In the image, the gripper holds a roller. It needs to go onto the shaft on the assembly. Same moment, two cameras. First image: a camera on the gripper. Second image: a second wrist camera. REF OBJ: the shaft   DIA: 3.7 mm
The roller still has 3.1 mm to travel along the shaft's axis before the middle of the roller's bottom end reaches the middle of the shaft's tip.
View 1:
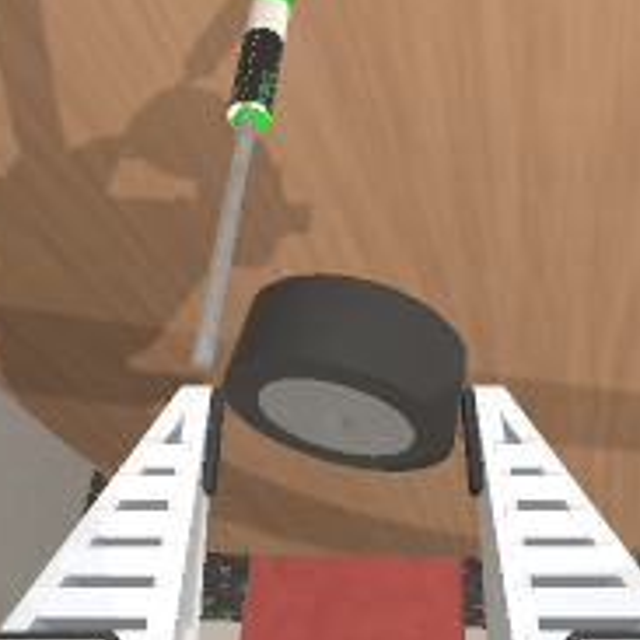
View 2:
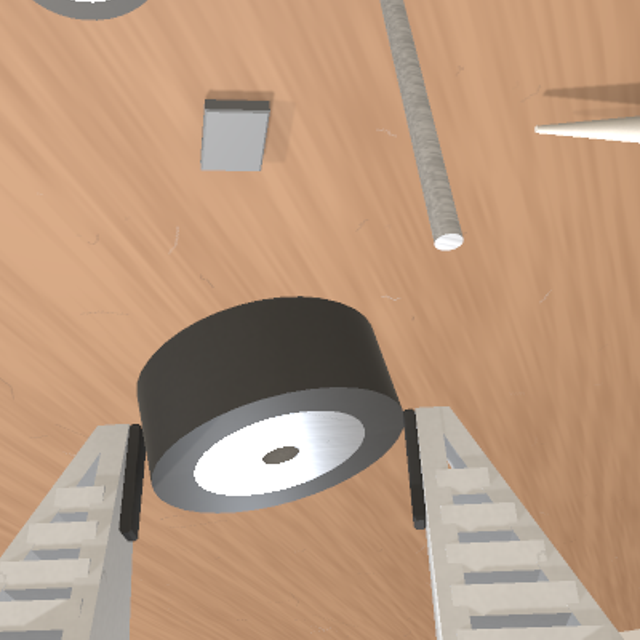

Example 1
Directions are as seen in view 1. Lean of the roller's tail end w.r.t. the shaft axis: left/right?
left

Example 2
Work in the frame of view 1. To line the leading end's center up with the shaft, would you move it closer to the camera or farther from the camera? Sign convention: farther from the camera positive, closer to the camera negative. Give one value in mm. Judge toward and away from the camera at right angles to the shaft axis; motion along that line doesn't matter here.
23.6

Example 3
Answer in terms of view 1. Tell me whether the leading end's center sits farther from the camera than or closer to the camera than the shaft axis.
closer
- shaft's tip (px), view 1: (201, 364)
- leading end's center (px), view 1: (357, 335)
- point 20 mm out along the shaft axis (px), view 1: (179, 476)
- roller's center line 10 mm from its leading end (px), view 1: (342, 393)
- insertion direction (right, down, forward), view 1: [0.07, -0.76, 0.65]
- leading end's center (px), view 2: (256, 364)
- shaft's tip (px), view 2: (449, 242)
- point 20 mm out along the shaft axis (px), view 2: (482, 384)
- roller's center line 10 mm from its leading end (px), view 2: (273, 427)
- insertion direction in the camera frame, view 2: [-0.07, -0.76, 0.65]
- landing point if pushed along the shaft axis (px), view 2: (255, 345)
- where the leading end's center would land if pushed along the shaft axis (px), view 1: (358, 318)

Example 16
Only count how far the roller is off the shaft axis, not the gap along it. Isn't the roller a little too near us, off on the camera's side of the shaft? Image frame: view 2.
No

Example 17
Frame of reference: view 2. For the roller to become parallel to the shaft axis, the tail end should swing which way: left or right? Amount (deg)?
left, 10 degrees
